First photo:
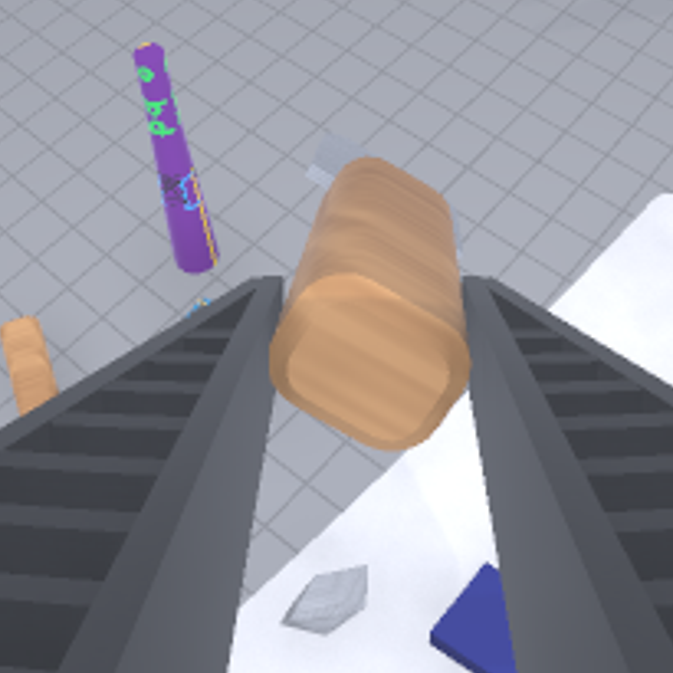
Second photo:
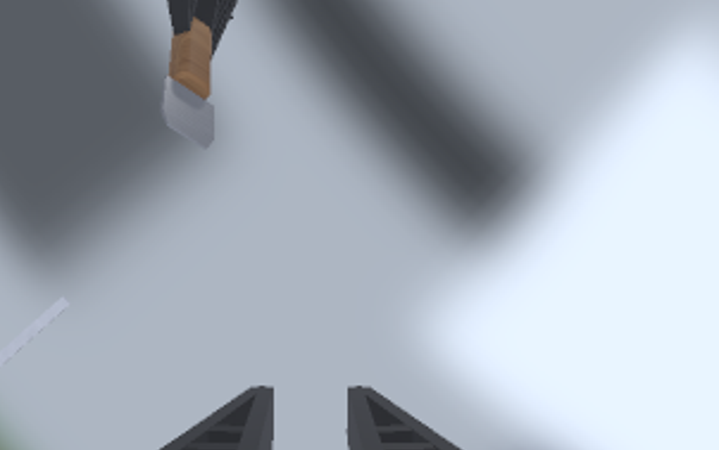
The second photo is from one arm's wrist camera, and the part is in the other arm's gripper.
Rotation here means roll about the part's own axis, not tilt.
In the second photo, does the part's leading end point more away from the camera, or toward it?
toward
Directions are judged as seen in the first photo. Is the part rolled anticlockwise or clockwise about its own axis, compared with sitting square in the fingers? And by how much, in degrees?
clockwise, 31 degrees
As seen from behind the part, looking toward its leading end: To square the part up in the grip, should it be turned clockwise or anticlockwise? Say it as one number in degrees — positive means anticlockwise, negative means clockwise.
31
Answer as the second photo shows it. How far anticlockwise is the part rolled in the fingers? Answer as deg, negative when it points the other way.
31
